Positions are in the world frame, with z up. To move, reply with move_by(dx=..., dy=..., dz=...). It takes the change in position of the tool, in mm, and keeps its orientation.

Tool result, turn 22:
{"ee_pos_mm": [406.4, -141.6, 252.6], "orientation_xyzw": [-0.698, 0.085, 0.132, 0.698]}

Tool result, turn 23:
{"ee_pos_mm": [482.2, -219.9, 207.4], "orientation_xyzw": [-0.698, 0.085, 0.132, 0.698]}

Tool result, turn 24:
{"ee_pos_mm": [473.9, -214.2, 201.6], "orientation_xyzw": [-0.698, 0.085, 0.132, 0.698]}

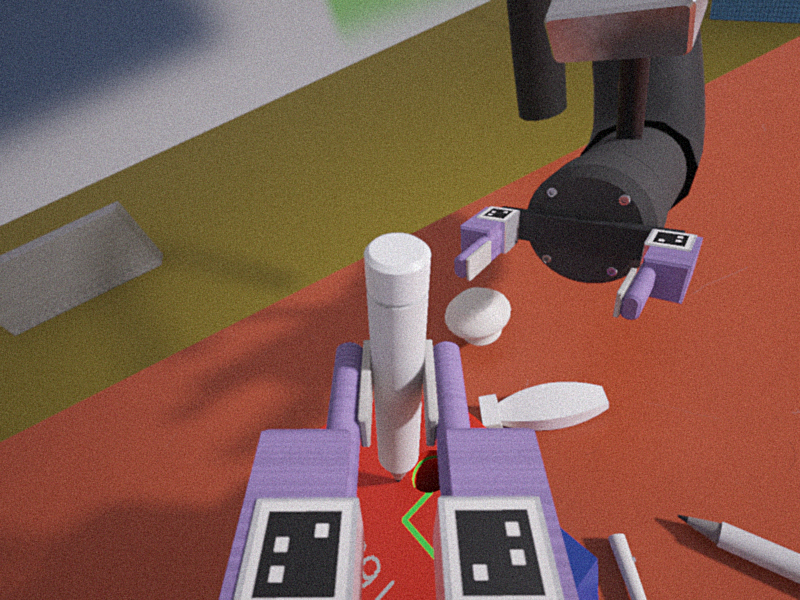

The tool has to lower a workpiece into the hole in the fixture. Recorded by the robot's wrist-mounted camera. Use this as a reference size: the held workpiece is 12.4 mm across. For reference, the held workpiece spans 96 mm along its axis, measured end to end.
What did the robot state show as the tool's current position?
[473.9, -214.2, 201.6]
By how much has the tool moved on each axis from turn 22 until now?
[67.5, -72.6, -51.0]
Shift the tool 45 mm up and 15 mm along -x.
move_by(dx=-15.0, dy=0.0, dz=45.0)
